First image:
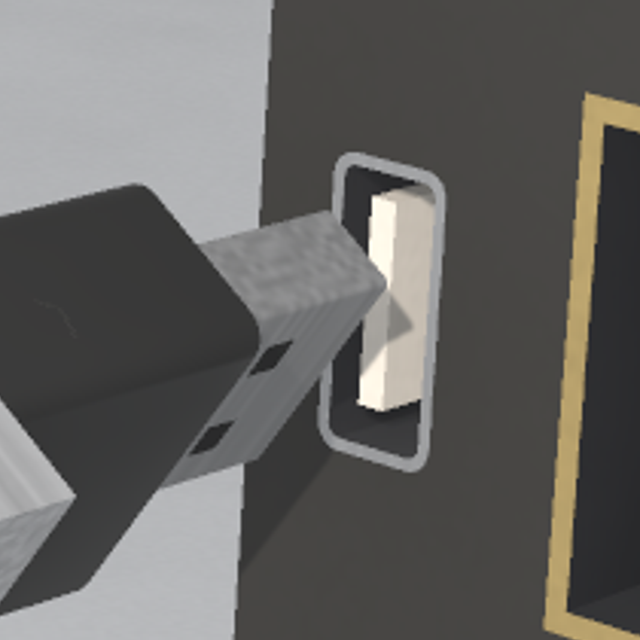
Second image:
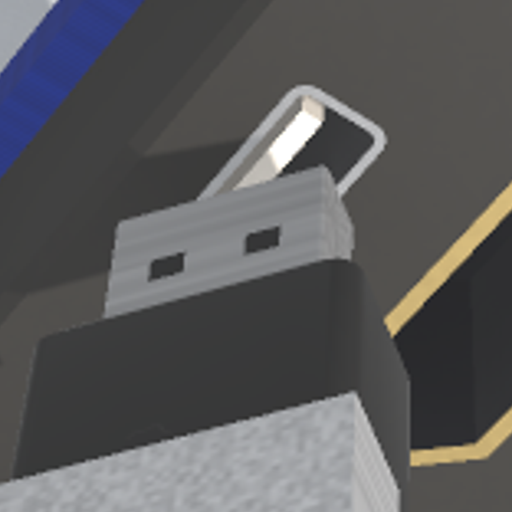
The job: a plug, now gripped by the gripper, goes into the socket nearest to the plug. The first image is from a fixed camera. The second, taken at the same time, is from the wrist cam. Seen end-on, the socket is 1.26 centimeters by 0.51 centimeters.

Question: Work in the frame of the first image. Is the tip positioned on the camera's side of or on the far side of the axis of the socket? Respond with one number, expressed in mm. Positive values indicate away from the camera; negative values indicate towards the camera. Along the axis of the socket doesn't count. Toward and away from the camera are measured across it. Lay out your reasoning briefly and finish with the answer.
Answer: The first image: tip at (294, 335), socket at (381, 312)
The second image: tip at (235, 223), socket at (274, 191)
Let g be the gap along the axis, d the offset away from the first image's camera, and s the offset downward in the first image
s ≈ -0.1 mm
In the first image it looks 4.0 mm out along the axis: 0.65 g + 0.76 d = 4.0
In the second image it looks -2.0 mm across the axis (right is positive): -0.99 d - 0.11 s = -2.0
Solving: g = 3.8 mm, d = 2.0 mm
Final answer: 2.0
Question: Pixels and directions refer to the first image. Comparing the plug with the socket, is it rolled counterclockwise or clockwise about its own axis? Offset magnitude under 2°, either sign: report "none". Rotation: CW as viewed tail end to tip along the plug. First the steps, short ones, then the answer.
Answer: Across its tip, its midline runs from (263, 297) to (325, 373)
Matched to the socket, that would run from (254, 323) to (333, 346)
So it's rolled about 35° clockwise
Final answer: Clockwise
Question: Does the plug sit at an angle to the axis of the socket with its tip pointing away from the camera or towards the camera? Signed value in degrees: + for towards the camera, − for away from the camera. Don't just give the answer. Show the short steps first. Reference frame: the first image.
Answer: If it were straight, the plug would be seen about 41° from end-on
It's seen about 41° from end-on
Its tail end leans 41 - 41 = 0°
Final answer: 0
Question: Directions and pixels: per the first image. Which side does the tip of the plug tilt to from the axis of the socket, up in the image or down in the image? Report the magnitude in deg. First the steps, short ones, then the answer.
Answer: Tip at (294, 335)
10 mm back along its center line: (144, 378)
If it were straight, that would be at (144, 378)
The difference has a component of 0.0 px up in the image
At about 23.62 px/mm, that's 0.0 / 23.62 = 0.0 mm
Its tail end leans asin(0.0 / 10) = 0° that way
Final answer: 0°
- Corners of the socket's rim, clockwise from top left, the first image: (345, 161), (436, 186), (417, 462), (328, 434)
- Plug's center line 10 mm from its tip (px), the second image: (224, 337)
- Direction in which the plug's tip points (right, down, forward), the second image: [0.01, -0.55, 0.84]
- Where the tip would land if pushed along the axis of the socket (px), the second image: (239, 184)
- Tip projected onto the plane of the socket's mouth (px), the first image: (348, 319)
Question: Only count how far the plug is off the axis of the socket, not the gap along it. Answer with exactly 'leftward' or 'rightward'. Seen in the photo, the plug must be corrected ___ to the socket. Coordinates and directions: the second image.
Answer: rightward
